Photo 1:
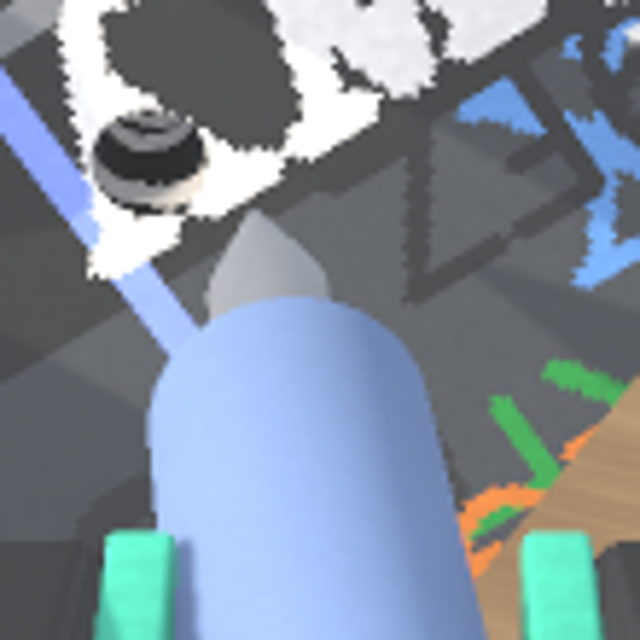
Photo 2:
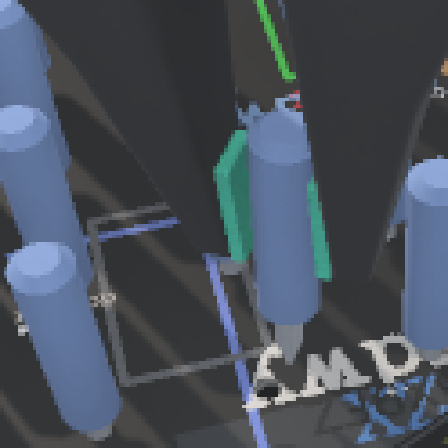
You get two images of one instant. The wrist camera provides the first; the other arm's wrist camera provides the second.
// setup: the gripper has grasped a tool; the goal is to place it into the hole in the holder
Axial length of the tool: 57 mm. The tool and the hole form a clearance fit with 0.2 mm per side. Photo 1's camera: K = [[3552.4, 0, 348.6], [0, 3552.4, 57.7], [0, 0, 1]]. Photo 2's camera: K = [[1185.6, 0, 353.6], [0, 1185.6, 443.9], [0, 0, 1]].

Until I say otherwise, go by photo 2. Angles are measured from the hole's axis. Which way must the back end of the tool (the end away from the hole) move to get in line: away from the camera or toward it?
Away from the camera
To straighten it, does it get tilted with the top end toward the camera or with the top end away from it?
Top away
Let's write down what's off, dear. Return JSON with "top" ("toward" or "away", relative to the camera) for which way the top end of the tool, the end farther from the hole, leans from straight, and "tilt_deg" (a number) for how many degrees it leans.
{"top": "toward", "tilt_deg": 2}
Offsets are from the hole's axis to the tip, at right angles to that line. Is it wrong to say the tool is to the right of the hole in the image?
No
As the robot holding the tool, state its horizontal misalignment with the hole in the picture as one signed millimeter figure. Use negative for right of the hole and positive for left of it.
-5 mm
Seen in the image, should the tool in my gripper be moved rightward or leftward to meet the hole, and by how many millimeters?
Leftward, 5 mm
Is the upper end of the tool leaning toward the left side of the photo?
No
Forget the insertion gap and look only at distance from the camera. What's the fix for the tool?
Move it away from the camera.
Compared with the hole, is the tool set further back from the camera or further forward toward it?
Further forward
